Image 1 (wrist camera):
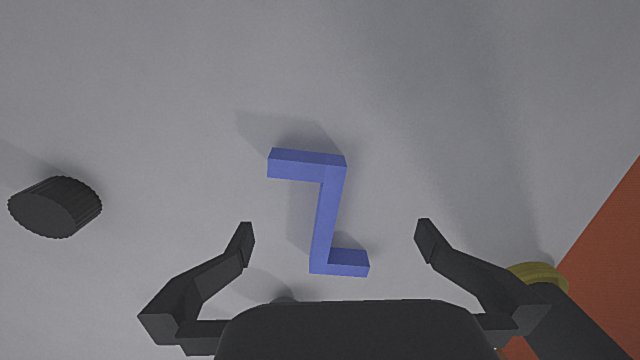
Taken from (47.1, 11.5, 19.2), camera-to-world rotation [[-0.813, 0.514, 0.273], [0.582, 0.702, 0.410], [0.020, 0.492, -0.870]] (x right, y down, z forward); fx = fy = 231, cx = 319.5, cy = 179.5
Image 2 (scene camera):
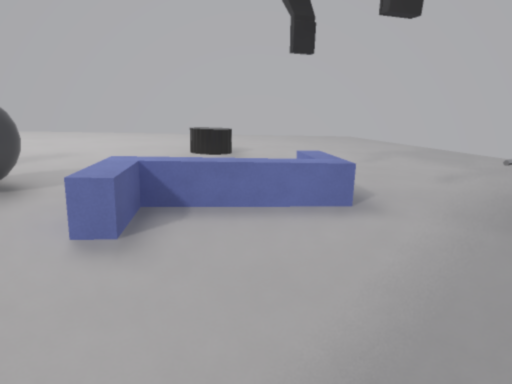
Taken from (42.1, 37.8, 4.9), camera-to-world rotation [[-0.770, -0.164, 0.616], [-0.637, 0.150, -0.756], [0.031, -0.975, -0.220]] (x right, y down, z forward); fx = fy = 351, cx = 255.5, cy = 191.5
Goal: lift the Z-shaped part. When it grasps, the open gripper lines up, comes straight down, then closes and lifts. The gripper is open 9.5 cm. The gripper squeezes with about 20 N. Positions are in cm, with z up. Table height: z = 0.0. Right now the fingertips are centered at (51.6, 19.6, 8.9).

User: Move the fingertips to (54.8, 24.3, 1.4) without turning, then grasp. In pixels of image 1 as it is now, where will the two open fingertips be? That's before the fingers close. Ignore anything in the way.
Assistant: (280, 222) and (376, 221)

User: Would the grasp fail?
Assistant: No

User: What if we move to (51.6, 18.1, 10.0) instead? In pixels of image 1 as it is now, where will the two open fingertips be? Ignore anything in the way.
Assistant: (228, 228) and (411, 225)

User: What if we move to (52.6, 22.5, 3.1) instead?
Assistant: (283, 211) and (392, 209)
